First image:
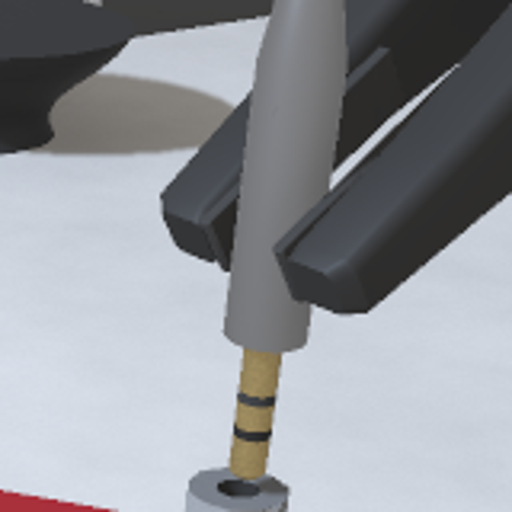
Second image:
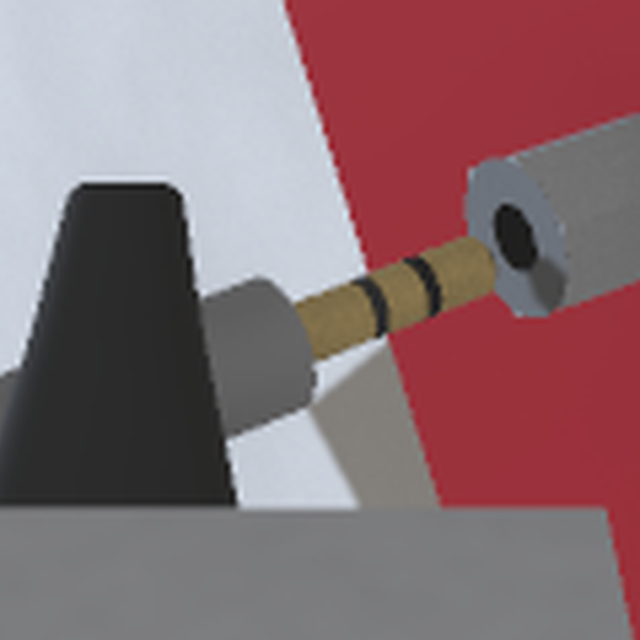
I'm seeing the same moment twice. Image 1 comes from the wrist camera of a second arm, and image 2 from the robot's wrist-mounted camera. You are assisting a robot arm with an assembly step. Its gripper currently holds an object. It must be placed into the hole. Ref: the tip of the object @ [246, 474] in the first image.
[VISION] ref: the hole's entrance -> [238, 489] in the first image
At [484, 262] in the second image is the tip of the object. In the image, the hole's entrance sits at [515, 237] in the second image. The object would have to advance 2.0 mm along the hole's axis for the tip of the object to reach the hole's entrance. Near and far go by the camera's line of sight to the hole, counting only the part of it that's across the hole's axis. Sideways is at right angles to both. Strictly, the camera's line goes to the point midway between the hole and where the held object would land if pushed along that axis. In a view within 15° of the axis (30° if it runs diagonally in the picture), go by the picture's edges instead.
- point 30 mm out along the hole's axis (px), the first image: [270, 177]
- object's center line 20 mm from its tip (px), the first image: [273, 272]
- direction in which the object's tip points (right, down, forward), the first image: [-0.07, 0.88, 0.48]
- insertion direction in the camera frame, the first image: [-0.05, 0.90, 0.44]
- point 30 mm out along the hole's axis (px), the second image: [59, 397]
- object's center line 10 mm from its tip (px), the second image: [339, 319]
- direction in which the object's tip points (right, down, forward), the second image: [0.85, -0.22, 0.47]
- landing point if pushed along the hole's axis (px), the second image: [512, 252]
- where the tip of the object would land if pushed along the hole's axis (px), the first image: [244, 493]
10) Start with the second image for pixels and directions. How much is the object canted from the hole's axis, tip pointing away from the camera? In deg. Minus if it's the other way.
-2.4
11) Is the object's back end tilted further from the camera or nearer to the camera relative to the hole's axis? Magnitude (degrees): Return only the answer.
2.4° further
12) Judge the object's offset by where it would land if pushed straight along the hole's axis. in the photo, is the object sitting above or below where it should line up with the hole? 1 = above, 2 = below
2
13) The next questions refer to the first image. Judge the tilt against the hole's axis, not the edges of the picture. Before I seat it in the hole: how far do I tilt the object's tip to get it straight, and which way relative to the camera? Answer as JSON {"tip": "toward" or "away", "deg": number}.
{"tip": "toward", "deg": 2.6}
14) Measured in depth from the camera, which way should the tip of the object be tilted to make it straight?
Toward the camera
